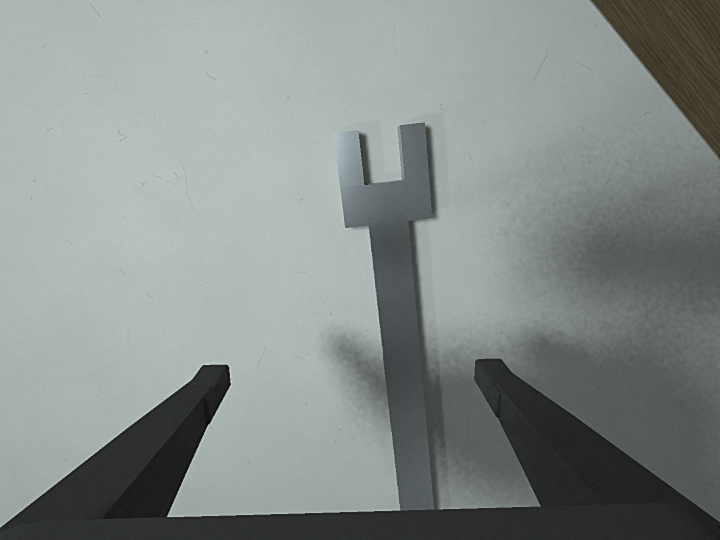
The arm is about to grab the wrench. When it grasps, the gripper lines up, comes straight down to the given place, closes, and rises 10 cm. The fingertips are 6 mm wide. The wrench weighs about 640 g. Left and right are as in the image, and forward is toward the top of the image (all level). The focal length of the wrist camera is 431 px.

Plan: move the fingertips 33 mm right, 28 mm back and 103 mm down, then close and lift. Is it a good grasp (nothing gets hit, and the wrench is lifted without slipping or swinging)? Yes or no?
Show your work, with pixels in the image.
Open fingertips: (335, 334) and (477, 331)
Their height above the table: 5 mm
Way in: clear.
The fingers overlap it by 8 mm from their tips.
Width at the pads: 21 mm
Once gripped, the pads press on it about 5° from head-on.
Weight: about 640 g
Center of mass: (398, 334), 0 mm horizontally from the middle of where it's gripped
The pads can hold that.
Answer: Yes
